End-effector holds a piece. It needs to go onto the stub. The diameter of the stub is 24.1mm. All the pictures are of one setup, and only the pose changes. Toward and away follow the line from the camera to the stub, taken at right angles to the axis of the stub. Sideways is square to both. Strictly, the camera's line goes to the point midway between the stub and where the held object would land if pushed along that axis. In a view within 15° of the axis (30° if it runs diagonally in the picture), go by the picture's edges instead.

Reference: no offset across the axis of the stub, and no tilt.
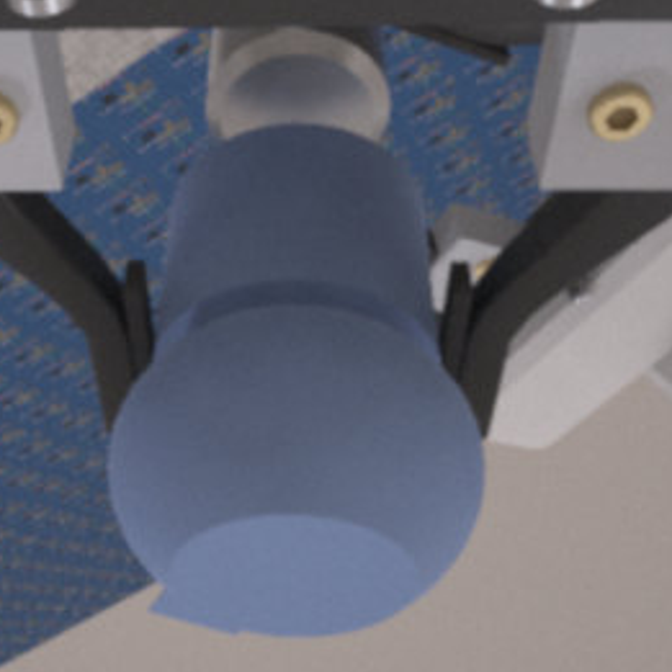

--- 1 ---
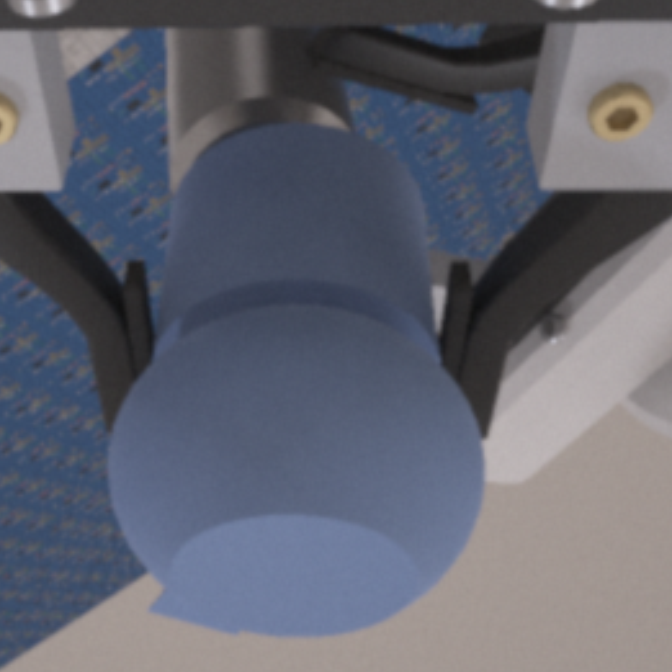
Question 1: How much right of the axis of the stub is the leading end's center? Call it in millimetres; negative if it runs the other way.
+3.0

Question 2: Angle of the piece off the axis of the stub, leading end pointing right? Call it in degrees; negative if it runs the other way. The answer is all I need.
+6

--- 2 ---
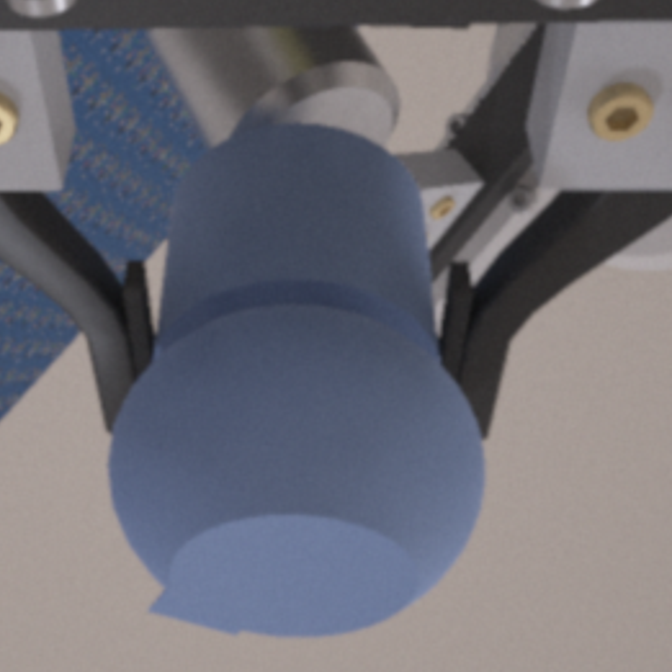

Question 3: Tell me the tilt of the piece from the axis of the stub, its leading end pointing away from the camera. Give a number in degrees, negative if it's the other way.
+18

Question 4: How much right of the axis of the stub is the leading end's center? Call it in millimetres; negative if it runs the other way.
-6.5

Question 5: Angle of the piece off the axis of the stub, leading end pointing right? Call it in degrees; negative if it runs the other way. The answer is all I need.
+19

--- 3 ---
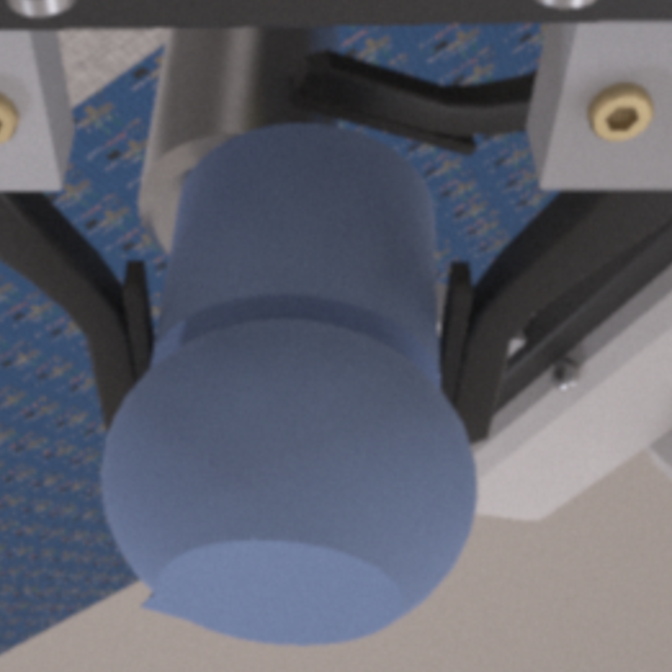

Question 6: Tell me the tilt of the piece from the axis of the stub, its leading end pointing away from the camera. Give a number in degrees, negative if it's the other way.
-2

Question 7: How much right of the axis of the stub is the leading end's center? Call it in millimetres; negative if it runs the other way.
+7.9

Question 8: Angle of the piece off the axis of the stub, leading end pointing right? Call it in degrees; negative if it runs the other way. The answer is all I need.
+1

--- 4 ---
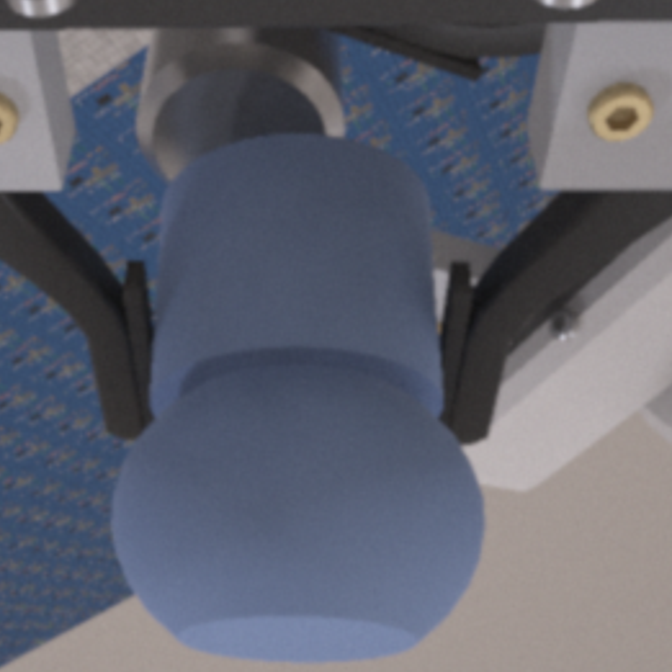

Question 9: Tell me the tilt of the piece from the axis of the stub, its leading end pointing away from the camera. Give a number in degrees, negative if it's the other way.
-15

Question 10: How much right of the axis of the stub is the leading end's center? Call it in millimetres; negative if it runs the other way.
+6.5

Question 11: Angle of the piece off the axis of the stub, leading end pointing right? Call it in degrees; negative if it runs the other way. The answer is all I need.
-1
